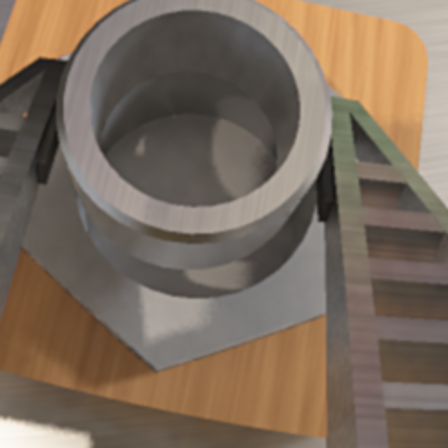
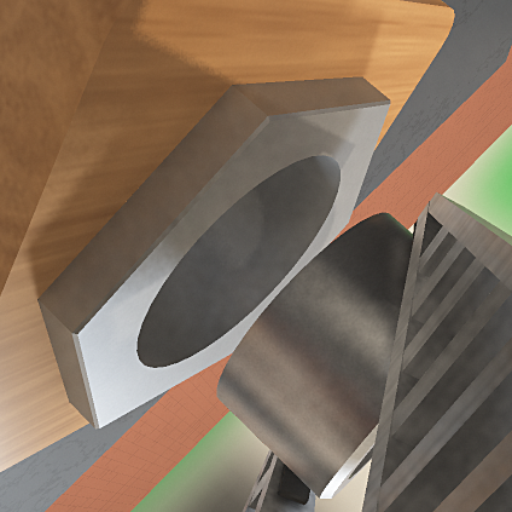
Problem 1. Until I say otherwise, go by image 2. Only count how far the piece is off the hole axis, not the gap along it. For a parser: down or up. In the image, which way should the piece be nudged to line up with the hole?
down
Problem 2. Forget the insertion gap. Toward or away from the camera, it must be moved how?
Away from the camera
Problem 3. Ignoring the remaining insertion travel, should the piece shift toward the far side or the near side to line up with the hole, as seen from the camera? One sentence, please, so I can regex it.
It should shift toward the far side.
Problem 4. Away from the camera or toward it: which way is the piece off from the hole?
toward
